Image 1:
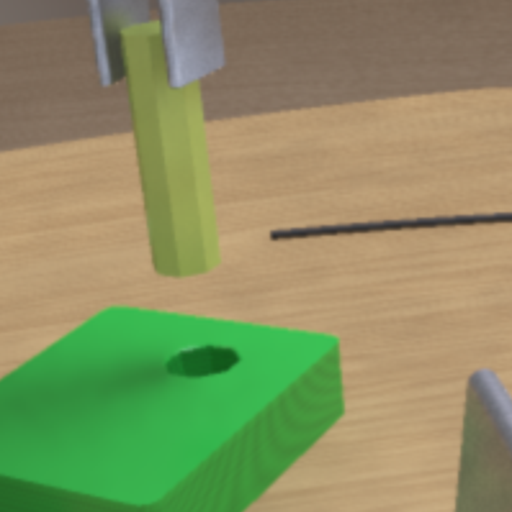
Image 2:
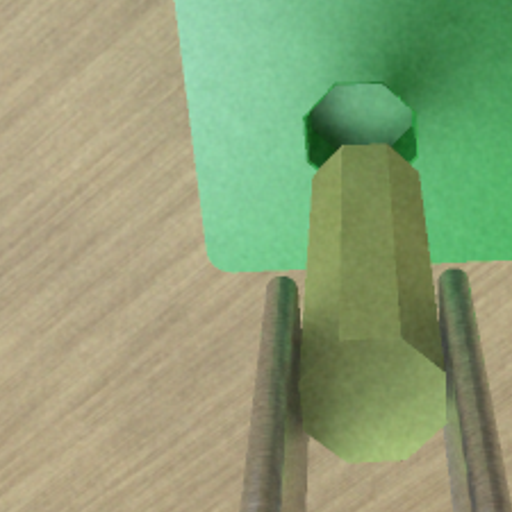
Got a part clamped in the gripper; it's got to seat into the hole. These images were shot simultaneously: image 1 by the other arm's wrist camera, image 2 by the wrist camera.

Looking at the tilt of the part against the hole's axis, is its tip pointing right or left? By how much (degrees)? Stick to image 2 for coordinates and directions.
0°
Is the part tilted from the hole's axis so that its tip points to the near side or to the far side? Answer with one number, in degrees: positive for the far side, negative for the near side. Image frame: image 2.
0
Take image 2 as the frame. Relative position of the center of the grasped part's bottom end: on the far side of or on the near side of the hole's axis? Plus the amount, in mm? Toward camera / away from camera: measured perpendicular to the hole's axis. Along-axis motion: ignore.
0.5 mm to the near side
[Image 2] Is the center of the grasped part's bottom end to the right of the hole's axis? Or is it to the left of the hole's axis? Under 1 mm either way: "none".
none
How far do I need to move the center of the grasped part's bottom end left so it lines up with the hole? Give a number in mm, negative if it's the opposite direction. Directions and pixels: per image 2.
0.5
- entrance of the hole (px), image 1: [202, 360]
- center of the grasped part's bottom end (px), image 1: [186, 264]
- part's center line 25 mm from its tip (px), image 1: [173, 165]
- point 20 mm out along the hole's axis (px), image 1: [192, 285]
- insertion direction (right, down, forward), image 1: [0.12, 0.86, 0.50]
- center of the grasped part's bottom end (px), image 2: [367, 194]
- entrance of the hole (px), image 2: [361, 137]
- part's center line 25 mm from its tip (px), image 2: [369, 268]
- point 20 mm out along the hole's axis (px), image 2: [363, 183]
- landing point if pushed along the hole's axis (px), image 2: [364, 134]
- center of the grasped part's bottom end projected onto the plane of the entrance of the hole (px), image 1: [199, 360]
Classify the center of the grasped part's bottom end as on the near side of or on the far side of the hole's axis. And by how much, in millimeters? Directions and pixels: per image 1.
0.1 mm to the near side
